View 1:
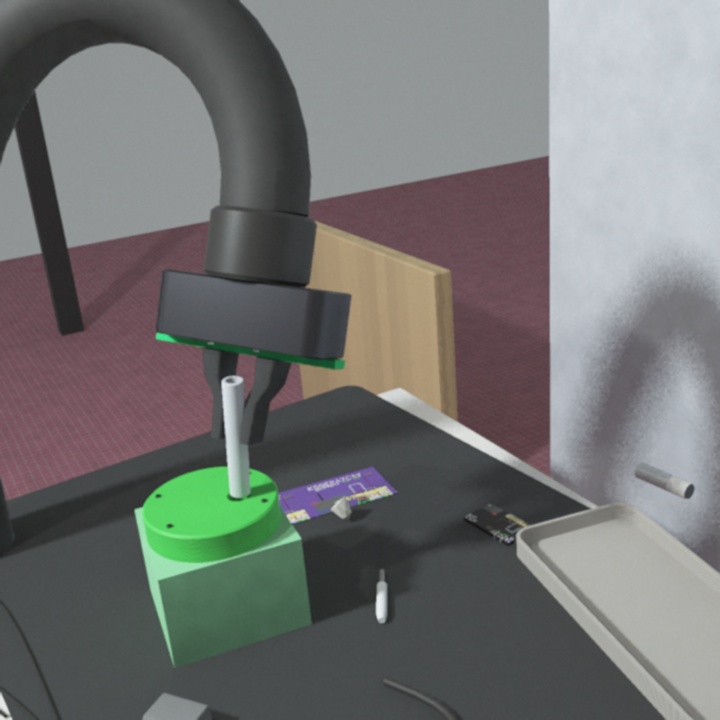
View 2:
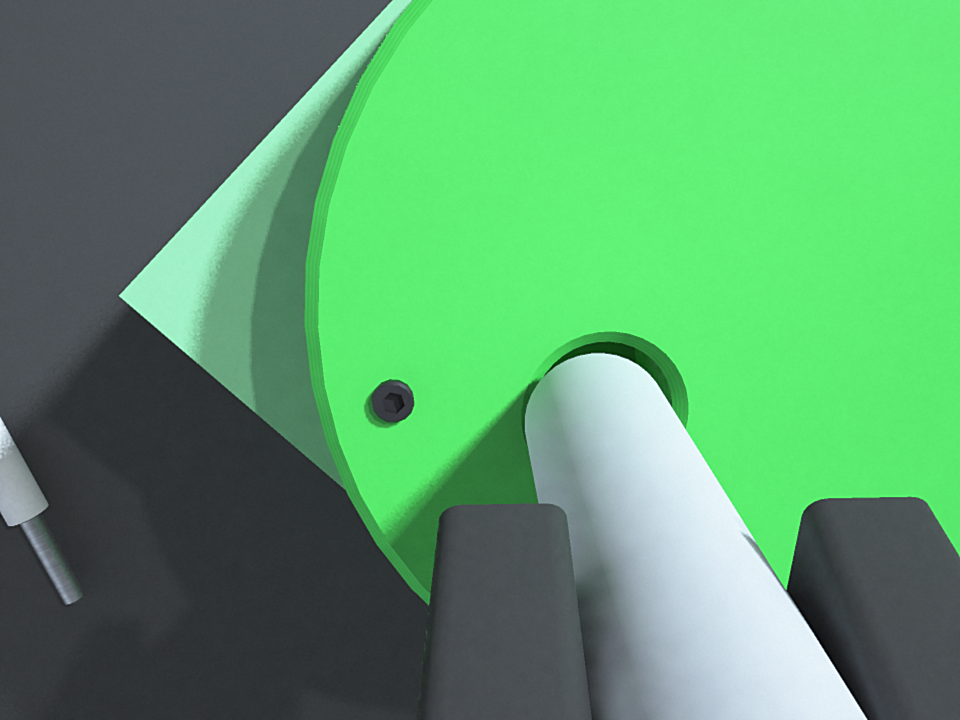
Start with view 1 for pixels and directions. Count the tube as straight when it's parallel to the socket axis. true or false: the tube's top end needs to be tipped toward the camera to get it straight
false

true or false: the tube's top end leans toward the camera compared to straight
true

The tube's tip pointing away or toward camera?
away

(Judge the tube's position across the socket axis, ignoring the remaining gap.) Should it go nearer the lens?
No

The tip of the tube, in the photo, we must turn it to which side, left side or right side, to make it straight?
right

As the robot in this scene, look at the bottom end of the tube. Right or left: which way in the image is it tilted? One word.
left

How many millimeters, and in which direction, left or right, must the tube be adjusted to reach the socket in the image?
1.2 mm, left

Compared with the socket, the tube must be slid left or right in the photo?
Left

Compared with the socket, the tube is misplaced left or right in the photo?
Right
